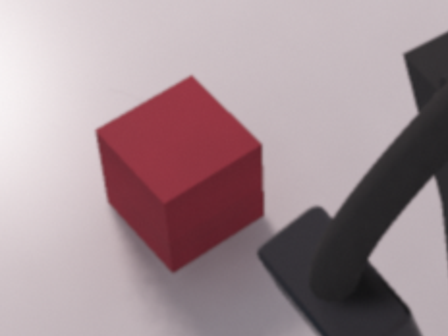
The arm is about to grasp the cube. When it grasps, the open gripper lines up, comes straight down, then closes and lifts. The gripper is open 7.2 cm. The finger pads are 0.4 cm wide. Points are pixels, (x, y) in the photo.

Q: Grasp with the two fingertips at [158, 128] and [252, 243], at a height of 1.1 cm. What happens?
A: It's held firmly, and lifts cleanly.
